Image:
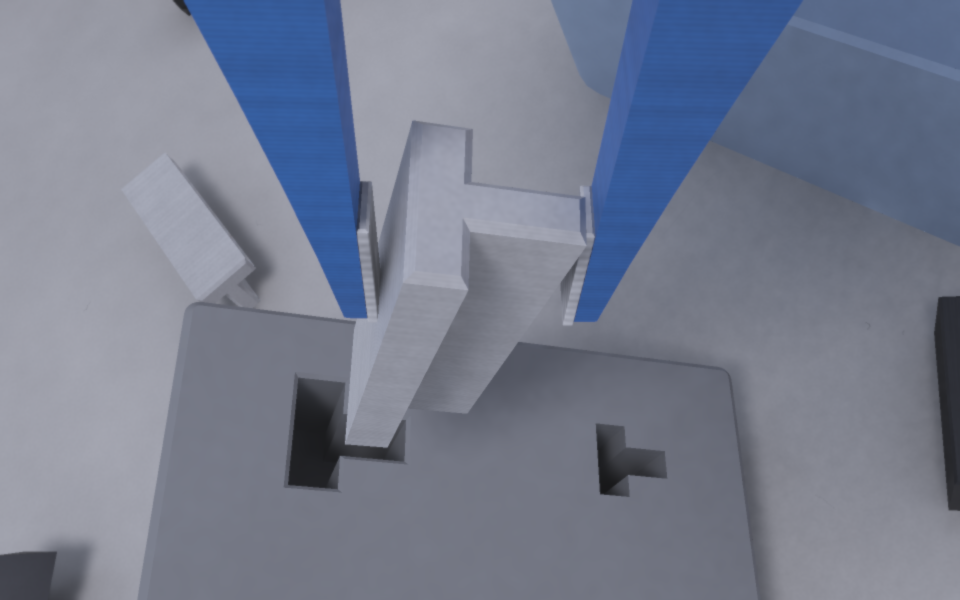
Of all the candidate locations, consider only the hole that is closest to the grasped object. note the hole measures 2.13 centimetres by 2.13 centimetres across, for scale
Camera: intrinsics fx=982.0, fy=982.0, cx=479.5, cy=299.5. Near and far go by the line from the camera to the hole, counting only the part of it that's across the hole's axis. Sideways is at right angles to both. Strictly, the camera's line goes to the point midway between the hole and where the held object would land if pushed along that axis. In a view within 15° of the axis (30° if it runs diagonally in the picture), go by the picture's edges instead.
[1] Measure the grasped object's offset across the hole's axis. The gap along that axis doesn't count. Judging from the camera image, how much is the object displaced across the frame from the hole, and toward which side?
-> 5.7 mm toward the right
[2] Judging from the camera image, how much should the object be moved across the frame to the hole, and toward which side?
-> 5.7 mm toward the left
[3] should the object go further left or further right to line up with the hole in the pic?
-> further left
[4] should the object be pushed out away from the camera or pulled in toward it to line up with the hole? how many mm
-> pushed out away from the camera, 3.3 mm
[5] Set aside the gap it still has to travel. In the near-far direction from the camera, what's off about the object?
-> It's too near the camera.
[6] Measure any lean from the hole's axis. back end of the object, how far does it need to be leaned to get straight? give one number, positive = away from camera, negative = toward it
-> +6°
